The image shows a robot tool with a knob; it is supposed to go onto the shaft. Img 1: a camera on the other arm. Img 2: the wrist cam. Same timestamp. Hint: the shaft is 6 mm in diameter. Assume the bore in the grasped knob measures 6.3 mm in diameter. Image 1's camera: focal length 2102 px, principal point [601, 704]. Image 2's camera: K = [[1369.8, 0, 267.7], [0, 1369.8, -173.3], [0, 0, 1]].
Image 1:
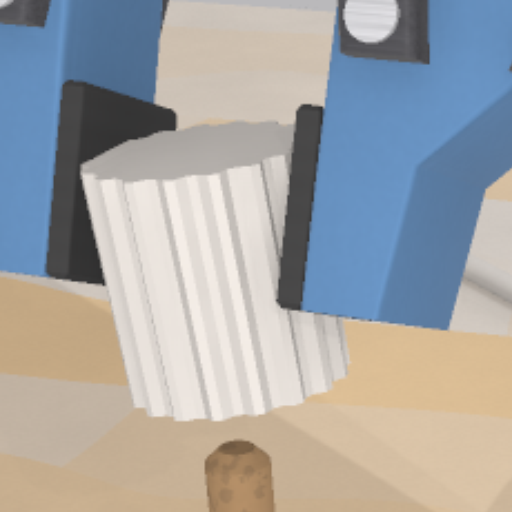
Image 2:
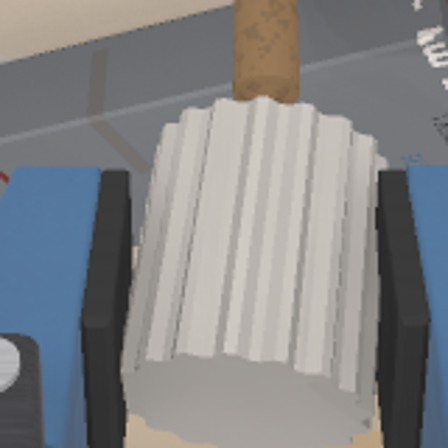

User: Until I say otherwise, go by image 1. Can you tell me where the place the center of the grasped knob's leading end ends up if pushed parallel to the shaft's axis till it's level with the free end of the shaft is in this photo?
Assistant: [246, 442]
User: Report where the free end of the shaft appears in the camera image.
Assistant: [236, 447]
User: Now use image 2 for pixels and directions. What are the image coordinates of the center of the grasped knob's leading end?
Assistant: [272, 159]
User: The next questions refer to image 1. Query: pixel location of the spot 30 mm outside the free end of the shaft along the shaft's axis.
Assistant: [206, 118]
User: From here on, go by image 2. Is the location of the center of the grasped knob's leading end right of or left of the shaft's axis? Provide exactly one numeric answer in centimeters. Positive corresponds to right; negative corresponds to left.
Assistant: 0.0
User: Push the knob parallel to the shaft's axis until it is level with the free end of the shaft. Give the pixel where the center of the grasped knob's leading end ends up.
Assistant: [271, 98]
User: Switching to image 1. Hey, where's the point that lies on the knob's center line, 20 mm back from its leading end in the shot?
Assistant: [197, 159]
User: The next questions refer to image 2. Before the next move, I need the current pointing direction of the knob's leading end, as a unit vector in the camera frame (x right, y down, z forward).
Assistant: [0.11, -0.73, 0.68]
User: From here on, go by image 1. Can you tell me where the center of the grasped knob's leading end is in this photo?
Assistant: [241, 381]
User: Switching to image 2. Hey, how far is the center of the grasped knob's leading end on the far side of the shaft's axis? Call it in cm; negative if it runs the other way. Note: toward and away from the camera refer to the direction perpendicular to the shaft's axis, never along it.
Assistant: -0.1
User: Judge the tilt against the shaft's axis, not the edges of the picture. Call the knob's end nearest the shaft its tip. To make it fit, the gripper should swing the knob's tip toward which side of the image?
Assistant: Left
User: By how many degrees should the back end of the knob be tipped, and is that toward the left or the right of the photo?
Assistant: 7°, toward the right.
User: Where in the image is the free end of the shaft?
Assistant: [266, 106]
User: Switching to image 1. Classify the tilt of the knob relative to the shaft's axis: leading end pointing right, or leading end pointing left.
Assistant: right
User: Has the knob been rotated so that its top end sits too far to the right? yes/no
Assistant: no
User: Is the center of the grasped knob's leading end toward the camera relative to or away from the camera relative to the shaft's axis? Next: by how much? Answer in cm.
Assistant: away, 0.1 cm
